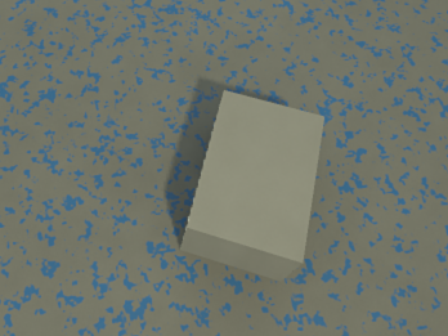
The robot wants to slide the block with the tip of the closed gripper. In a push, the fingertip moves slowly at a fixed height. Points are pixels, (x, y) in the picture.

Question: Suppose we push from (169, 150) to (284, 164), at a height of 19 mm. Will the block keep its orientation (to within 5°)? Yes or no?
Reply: No

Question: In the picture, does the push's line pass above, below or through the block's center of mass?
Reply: Above it

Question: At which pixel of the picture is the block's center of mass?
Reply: (251, 183)

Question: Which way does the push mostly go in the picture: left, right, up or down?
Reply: right
